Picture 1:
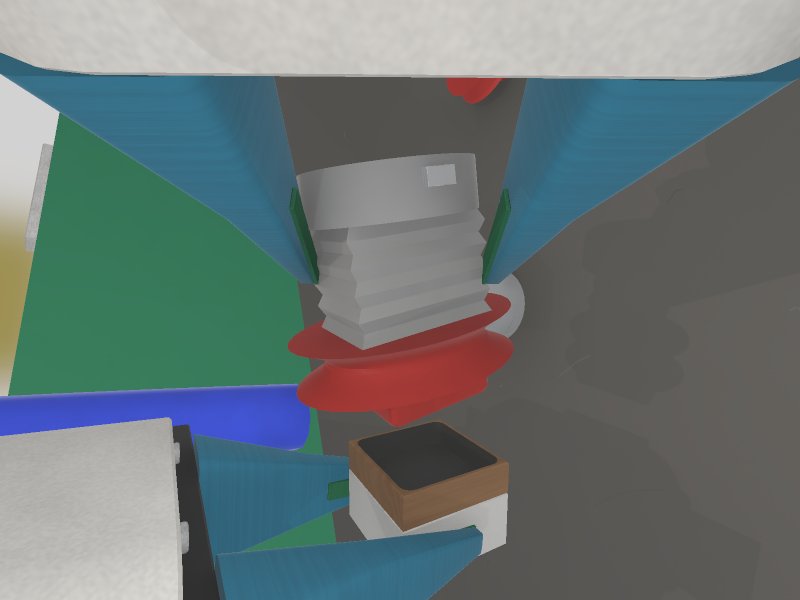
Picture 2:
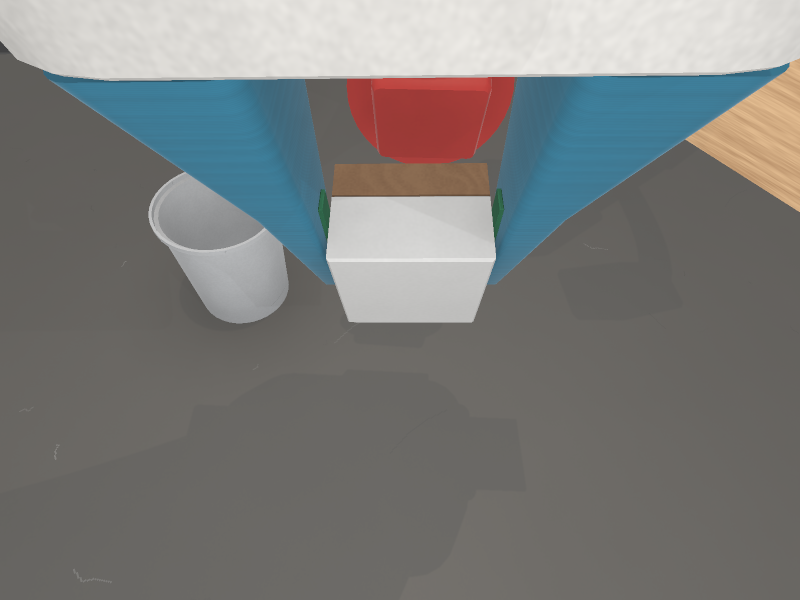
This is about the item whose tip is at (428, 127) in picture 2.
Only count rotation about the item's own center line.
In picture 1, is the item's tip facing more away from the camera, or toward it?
Away
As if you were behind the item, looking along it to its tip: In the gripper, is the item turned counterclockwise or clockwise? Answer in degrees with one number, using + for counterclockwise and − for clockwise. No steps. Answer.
31
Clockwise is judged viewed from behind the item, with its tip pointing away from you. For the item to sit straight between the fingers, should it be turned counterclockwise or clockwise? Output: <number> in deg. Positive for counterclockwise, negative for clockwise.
-31
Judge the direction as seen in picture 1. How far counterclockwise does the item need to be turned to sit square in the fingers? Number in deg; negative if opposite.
-31
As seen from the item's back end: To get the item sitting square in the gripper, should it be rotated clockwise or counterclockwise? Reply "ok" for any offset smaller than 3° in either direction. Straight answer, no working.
Clockwise
